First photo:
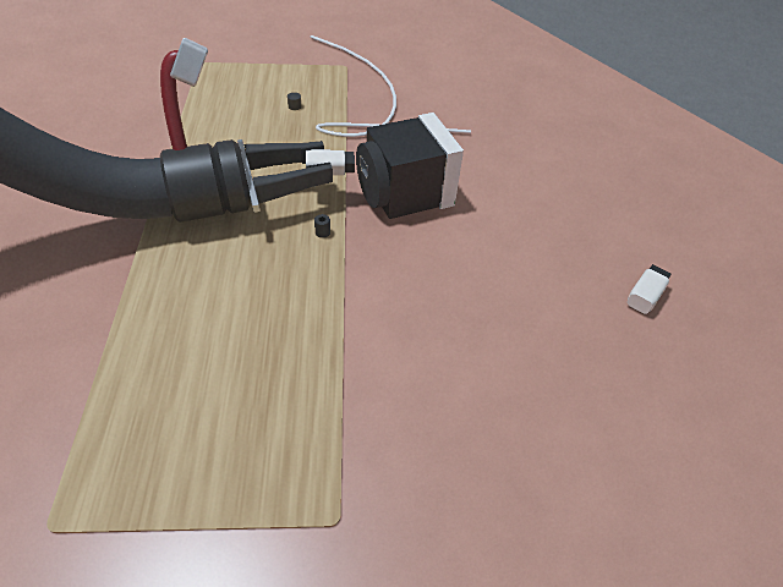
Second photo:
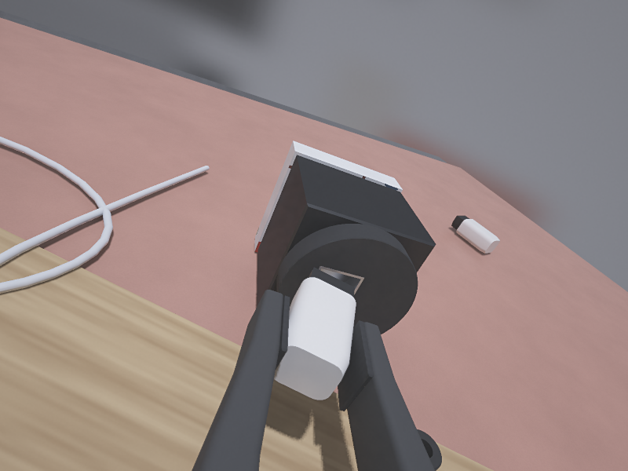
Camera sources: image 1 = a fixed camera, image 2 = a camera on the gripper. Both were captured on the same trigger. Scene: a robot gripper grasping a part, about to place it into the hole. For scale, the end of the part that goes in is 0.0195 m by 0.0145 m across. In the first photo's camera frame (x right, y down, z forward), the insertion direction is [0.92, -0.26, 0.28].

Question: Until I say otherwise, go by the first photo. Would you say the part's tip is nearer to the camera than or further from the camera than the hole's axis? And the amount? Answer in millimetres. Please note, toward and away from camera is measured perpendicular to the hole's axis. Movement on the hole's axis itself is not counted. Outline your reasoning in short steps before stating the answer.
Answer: The first photo: tip at [354, 163], hole at [364, 167]
The second photo: tip at [327, 289], hole at [334, 286]
Let g be the gap along the axis, d the offset away from the first photo's camera, and s the offset downward in the first photo
s ≈ -6.5 mm
In the first photo it looks 8.6 mm out along the axis: 0.96 g + 0.29 d = 8.6
In the second photo it looks -3.6 mm across the axis (right is positive): -1.0 d + 0.07 s = -3.6
Solving: g = 8.0 mm, d = 3.1 mm
Final answer: 3.1 mm further
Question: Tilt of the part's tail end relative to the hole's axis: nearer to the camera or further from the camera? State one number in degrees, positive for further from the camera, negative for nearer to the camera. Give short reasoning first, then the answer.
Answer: If it were straight, the part would be seen about 74° from end-on
It's seen about 88° from end-on
Its tail end leans 88 - 74 = 14° further from the camera, so its tip points nearer to the camera
Final answer: 14
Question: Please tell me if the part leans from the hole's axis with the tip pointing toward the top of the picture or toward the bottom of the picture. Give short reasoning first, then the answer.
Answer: Tip at [354, 163]
30 mm back along its center line: [325, 162]
If it were straight, that would be at [326, 169]
The difference has a component of 6.4 px toward the top of the picture
At about 1.0 px/mm, that's 6.4 / 1.0 = 6.4 mm
Its tail end leans asin(6.4 / 30) = 12° that way, so its tip points toward the bottom of the picture
Final answer: Down
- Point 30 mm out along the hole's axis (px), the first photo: [336, 173]
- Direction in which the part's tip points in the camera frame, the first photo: [0.99, -0.01, 0.10]
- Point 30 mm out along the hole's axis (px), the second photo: [347, 335]
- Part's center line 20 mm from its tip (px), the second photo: [320, 317]
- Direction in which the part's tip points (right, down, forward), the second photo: [0.17, -0.41, 0.90]
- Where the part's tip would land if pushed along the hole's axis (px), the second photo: [324, 277]
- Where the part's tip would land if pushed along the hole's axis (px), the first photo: [361, 161]
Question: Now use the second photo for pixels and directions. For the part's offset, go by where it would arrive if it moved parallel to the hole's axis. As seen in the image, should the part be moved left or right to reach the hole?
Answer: Right
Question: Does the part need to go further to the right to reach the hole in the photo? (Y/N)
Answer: Y
